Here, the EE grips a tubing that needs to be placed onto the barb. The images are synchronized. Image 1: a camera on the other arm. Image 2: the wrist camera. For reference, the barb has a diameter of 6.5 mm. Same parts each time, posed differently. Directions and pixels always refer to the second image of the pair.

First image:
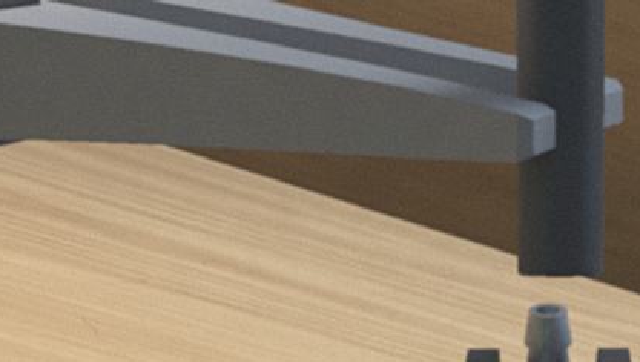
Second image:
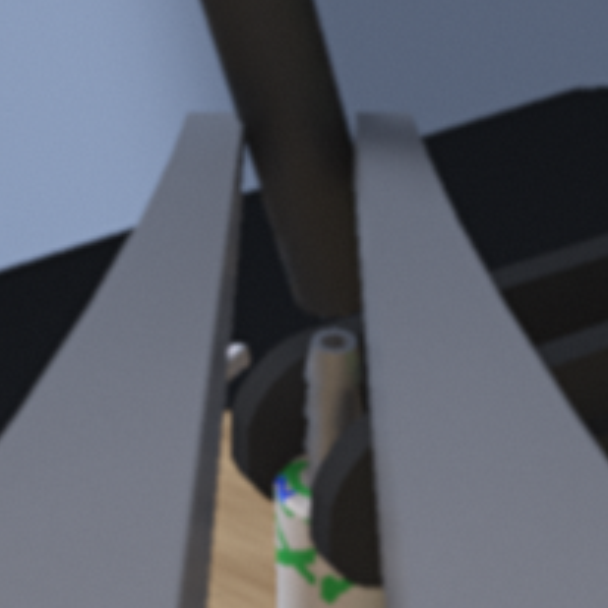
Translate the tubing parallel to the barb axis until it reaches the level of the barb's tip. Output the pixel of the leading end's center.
(341, 329)

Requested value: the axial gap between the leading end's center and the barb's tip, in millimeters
5.6

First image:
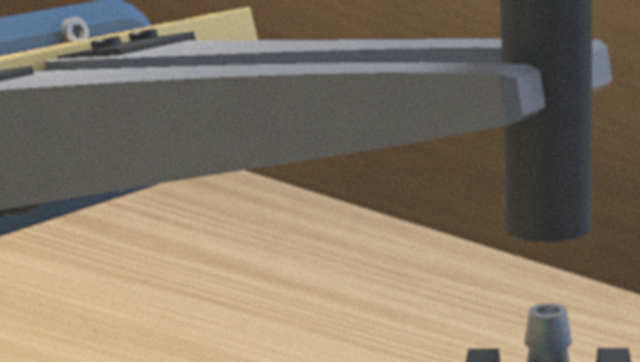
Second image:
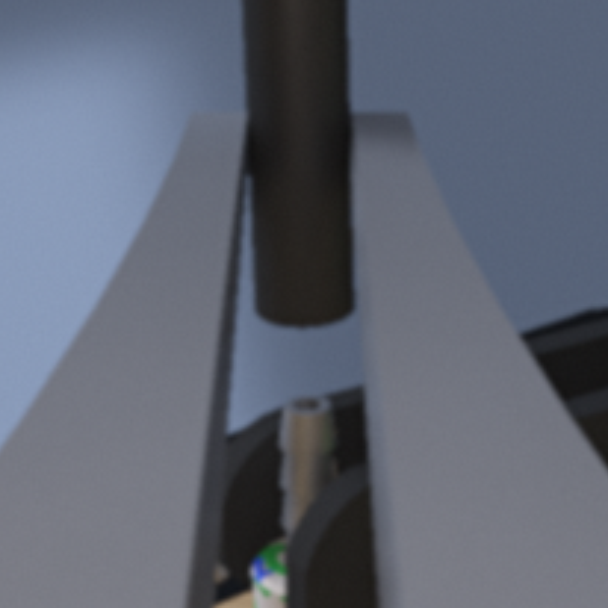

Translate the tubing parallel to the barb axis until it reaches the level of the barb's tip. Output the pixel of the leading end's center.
(307, 404)

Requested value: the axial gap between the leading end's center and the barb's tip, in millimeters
10.9
